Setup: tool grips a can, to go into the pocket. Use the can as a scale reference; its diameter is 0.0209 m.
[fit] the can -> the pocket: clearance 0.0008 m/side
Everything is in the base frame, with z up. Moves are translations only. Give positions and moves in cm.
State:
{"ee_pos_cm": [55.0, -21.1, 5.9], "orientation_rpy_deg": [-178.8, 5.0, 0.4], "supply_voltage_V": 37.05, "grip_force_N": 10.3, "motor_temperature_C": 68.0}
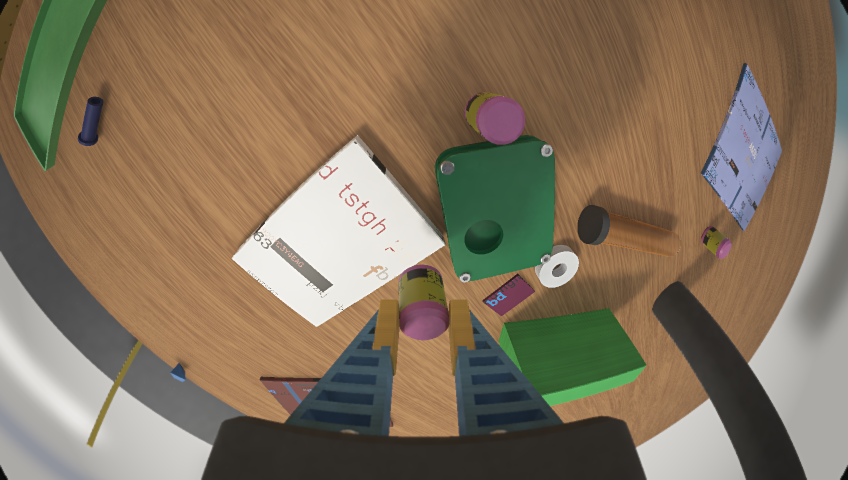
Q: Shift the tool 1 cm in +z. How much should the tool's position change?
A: [0.0, 0.0, 1.0]
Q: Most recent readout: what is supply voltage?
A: 37.05 V
